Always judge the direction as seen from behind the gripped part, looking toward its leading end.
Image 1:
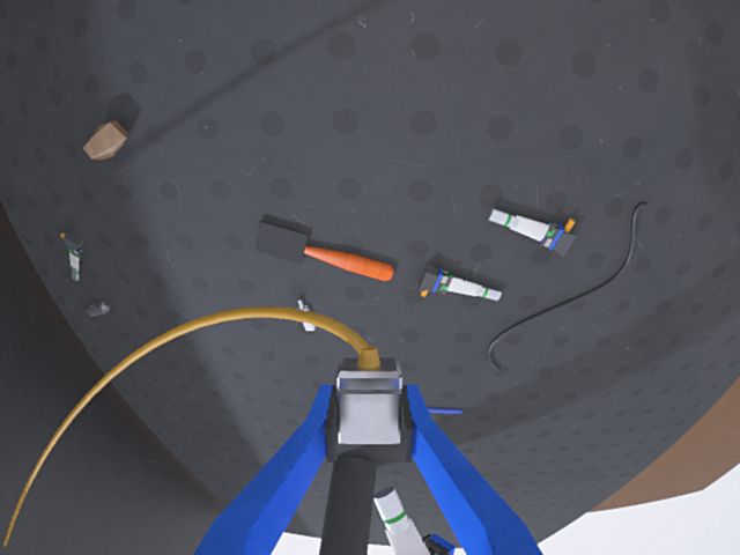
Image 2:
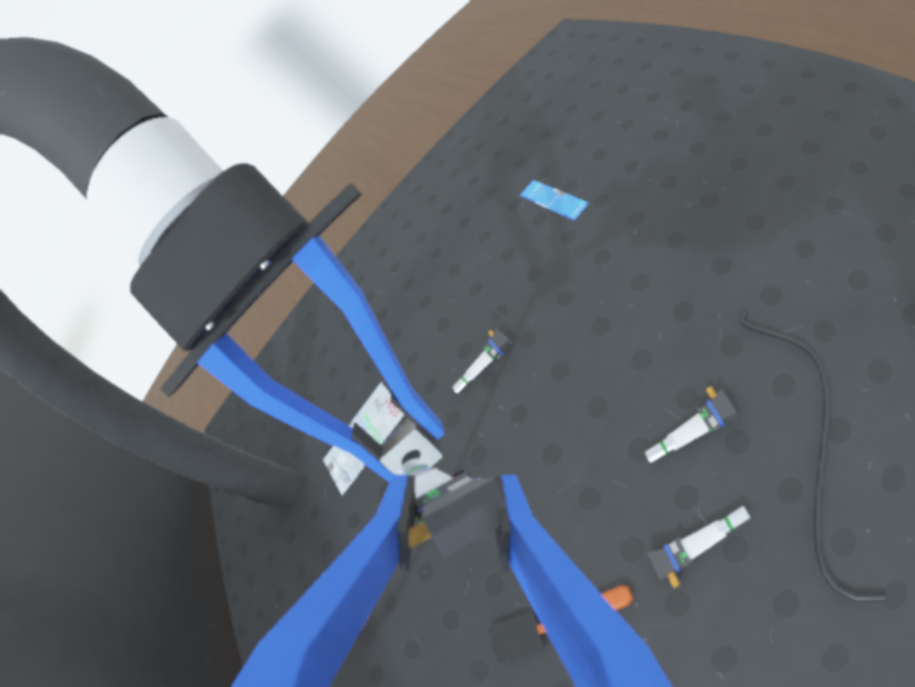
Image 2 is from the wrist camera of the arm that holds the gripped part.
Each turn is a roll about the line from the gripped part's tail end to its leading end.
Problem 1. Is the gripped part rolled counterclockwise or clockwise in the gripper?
counterclockwise
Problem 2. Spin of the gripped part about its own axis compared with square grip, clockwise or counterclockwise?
counterclockwise
